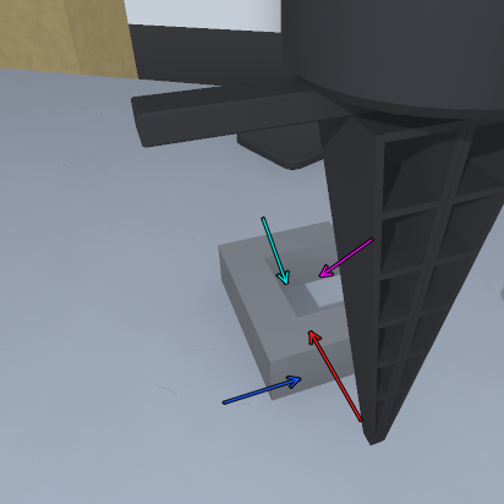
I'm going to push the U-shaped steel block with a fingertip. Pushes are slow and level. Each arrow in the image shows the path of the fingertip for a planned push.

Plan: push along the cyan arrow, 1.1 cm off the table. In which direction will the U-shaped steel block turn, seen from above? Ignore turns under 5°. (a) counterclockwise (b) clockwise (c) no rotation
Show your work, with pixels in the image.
The push goes from (263, 218) to (286, 282).
In the image, it goes mostly down.
The center of mass is at (293, 300).
The push's line passes through the center of mass.
Pushing down, through the center of mass, slides it with almost no turn.
Answer: c
